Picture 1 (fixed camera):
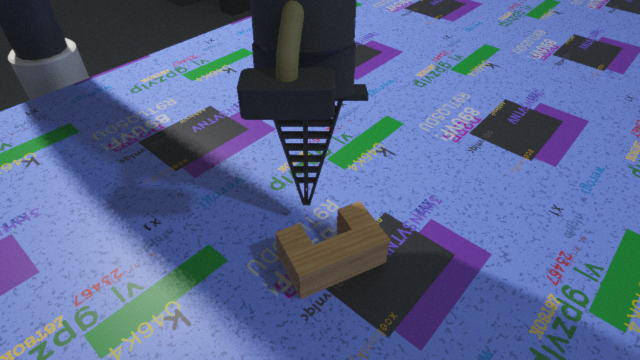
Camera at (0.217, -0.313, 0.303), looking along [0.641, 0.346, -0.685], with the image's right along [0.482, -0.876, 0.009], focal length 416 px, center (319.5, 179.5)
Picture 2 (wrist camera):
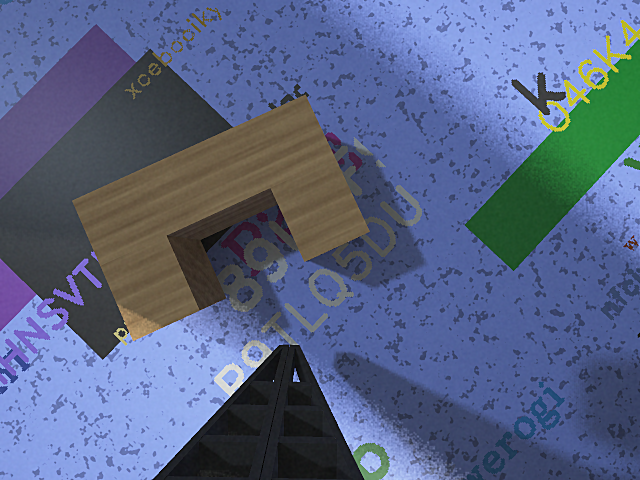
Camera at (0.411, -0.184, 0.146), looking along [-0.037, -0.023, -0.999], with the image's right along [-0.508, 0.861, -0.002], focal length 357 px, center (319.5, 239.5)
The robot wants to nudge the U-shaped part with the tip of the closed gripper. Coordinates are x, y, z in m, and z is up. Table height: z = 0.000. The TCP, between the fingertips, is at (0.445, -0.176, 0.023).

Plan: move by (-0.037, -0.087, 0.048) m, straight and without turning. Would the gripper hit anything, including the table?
No.
